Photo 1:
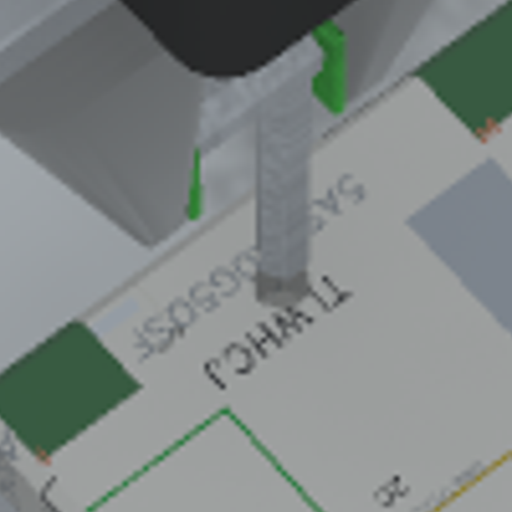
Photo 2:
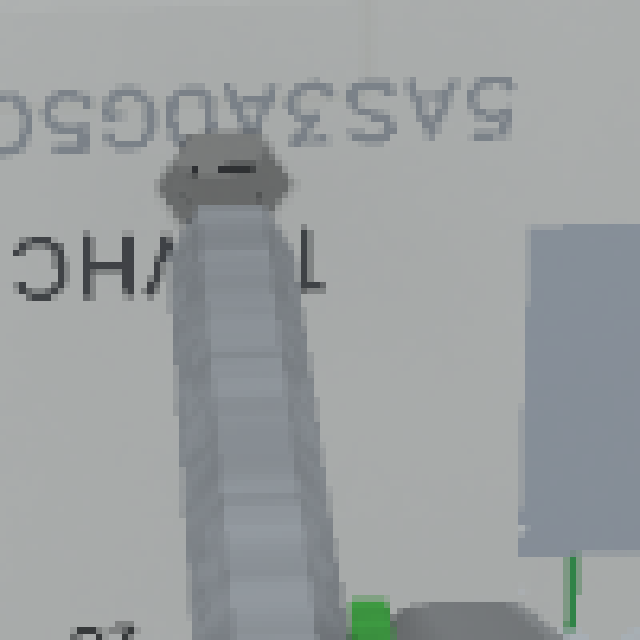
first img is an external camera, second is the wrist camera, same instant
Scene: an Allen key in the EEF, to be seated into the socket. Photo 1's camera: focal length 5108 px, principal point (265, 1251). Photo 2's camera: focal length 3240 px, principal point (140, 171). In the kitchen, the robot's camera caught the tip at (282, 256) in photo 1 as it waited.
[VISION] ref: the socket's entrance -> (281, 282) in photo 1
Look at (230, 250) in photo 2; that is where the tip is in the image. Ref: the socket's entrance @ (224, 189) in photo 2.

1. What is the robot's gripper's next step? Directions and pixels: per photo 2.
It's lined up and straight, so slide it straight in.
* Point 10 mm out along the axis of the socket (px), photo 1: (281, 239)
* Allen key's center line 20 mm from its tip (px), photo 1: (283, 166)
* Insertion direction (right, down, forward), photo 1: [0.00, 0.30, 0.95]
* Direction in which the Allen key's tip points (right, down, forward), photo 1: [0.00, 0.30, 0.95]
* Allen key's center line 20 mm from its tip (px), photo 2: (252, 464)
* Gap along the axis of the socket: 0.0063 m
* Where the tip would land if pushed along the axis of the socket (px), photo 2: (225, 192)
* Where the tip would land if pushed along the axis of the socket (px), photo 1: (282, 284)
